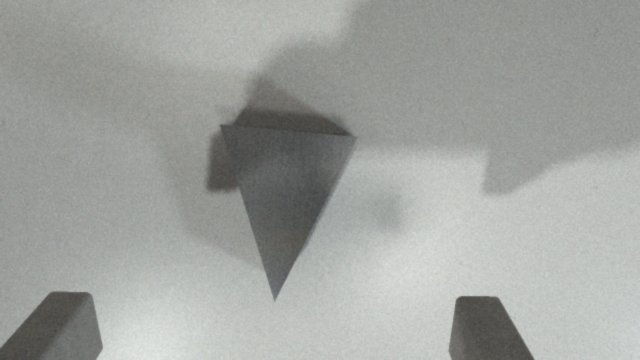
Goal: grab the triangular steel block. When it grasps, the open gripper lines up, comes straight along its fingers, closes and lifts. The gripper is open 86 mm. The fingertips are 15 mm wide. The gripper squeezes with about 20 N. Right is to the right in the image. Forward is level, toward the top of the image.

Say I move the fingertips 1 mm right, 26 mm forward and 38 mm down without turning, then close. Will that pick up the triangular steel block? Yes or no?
No

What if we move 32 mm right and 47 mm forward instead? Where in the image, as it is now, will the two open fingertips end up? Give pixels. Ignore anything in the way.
(224, 128) and (594, 132)

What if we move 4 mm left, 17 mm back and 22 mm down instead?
(122, 345) and (414, 348)
